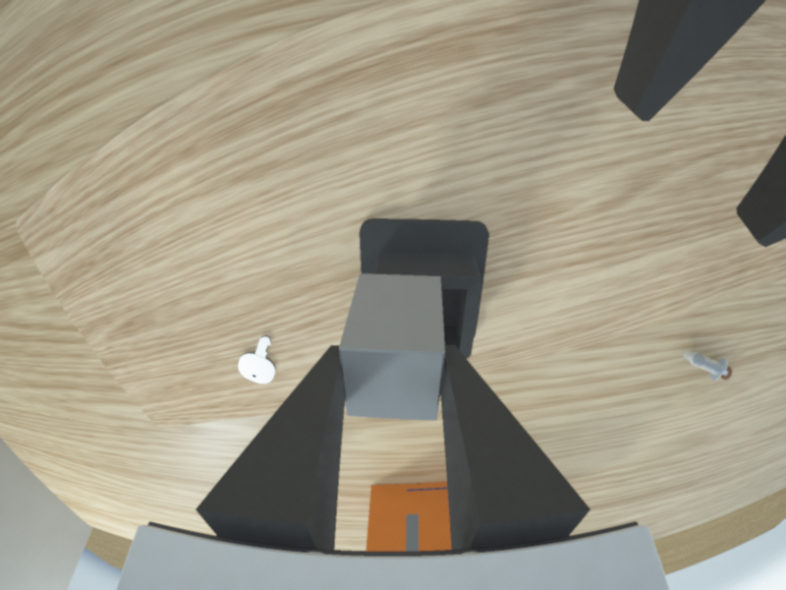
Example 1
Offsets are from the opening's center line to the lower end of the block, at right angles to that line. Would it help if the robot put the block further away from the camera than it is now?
Yes
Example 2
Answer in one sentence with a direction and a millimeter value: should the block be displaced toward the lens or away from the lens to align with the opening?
It should be displaced 13.3 mm away from the lens.
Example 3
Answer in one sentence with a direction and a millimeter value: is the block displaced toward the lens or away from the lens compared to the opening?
It is displaced 13.3 mm toward the lens.
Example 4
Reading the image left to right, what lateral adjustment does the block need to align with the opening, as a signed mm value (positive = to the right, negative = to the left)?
+12.7 mm
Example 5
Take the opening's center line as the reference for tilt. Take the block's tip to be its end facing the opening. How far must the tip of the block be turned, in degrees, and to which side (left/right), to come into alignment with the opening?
2 degrees, left
